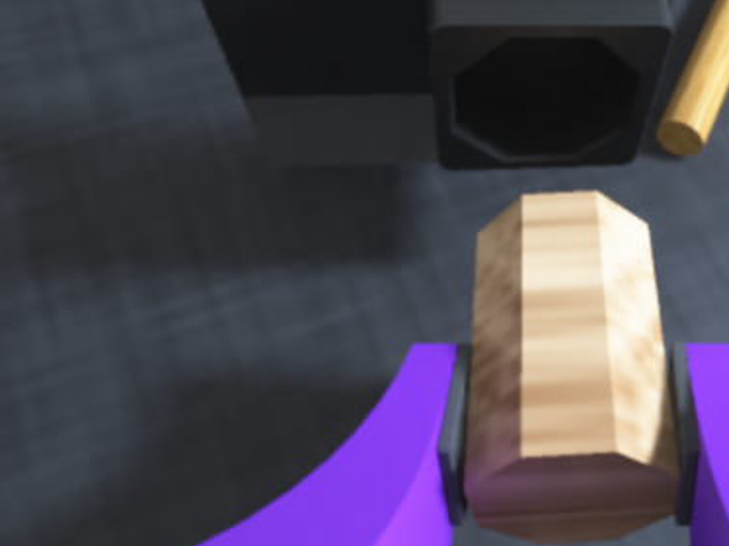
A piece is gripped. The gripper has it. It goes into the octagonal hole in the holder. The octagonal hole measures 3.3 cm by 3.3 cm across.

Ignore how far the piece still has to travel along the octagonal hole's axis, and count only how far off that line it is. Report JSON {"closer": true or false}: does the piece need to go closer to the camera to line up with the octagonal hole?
{"closer": true}
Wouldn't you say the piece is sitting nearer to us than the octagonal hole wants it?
No
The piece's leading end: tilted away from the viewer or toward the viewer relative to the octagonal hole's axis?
away
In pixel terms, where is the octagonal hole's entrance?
(546, 106)
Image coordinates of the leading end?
(564, 253)
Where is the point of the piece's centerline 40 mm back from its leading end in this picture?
(571, 445)
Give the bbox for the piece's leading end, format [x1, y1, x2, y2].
[479, 192, 646, 305]
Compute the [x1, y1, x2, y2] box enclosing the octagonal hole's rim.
[454, 40, 638, 159]
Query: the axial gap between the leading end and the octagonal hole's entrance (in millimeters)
23.6 mm
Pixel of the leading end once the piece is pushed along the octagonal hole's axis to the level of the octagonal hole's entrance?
(550, 148)
